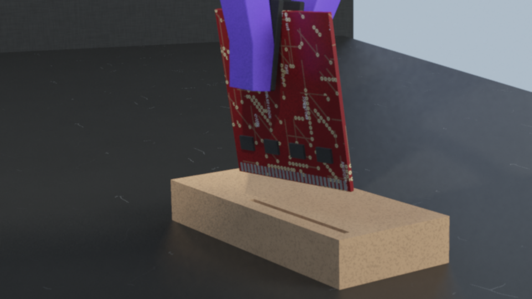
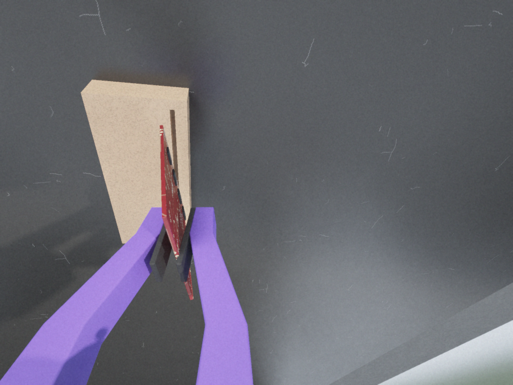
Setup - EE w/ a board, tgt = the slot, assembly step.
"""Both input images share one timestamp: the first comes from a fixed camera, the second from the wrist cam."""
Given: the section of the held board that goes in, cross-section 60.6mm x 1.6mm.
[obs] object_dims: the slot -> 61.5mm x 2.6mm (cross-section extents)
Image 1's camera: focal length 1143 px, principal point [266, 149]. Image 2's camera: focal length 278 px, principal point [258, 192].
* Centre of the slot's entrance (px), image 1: [296, 215]
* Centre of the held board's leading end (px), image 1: [293, 180]
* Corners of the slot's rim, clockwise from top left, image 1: [248, 200], [254, 199], [349, 232], [344, 233]
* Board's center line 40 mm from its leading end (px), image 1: [279, 76]
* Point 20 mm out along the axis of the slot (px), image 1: [295, 163]
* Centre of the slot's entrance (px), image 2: [175, 157]
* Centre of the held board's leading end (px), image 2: [173, 171]
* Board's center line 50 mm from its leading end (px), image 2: [178, 238]
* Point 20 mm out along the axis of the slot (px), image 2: [171, 177]
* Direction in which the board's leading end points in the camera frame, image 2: [-0.26, -0.66, 0.70]
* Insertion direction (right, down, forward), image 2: [-0.13, -0.66, 0.74]
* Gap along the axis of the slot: 13.0 mm
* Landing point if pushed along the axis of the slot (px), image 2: [175, 158]
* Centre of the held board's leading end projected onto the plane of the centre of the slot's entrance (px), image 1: [294, 214]
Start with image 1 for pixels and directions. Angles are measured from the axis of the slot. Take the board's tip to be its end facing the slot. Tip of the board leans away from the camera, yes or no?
Yes
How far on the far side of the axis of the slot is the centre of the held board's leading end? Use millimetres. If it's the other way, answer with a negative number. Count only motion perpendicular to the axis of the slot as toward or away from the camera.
0.9
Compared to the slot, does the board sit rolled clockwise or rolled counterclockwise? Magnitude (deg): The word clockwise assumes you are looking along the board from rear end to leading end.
Counterclockwise, 8°
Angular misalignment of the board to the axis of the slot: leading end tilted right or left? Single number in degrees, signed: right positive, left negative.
7
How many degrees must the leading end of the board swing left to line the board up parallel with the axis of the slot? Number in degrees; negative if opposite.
7
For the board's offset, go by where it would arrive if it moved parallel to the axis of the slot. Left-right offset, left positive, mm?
0.8 mm
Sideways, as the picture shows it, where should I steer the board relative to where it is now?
Further right
